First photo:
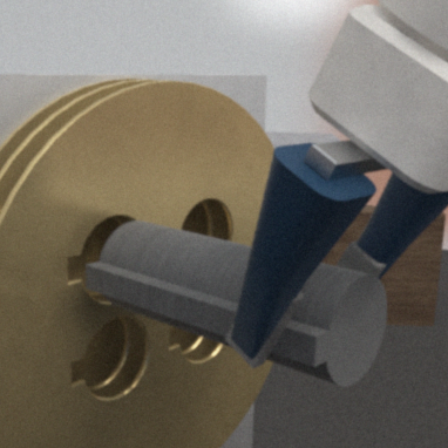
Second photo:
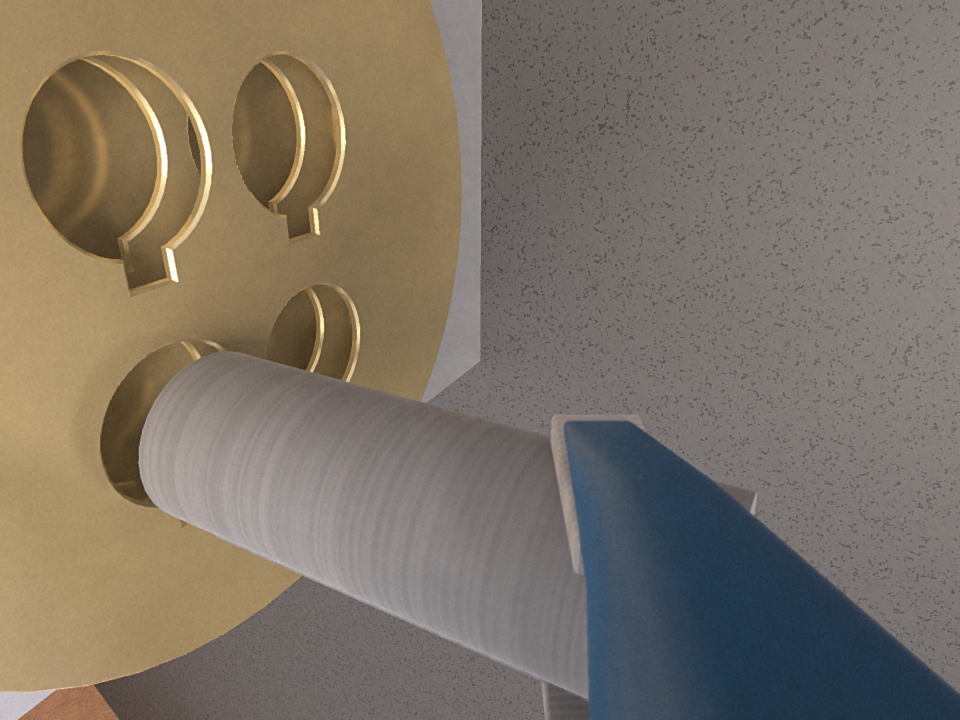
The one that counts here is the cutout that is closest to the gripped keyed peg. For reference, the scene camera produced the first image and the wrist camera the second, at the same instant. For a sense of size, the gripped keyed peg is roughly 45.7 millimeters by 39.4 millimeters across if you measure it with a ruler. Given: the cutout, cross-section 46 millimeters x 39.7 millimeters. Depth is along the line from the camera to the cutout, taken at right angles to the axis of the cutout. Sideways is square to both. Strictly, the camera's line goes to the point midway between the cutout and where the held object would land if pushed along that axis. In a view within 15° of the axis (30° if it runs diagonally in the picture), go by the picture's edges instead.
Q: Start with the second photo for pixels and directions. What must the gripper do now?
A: It's lined up and straight, so push it straight in.
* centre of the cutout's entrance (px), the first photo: (116, 259)
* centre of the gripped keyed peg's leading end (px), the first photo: (133, 264)
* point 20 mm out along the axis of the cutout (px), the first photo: (146, 268)
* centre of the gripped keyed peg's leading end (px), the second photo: (215, 434)
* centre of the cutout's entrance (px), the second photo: (182, 423)
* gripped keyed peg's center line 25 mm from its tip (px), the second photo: (298, 463)
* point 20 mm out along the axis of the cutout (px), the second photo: (243, 444)
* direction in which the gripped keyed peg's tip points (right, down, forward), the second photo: [-0.88, -0.20, 0.43]
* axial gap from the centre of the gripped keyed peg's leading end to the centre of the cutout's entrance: 11.3 mm
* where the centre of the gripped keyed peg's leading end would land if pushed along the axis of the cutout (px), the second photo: (182, 422)
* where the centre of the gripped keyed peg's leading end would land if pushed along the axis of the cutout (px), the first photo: (116, 259)
